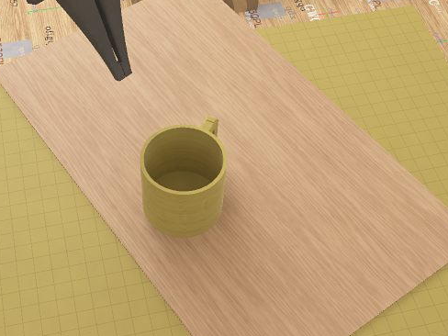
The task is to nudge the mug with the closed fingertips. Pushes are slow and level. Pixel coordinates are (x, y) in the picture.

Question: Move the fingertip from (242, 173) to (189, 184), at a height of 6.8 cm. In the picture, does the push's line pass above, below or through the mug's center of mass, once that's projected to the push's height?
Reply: Below it

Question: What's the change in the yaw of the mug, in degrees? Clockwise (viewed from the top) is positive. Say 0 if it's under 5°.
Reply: 42
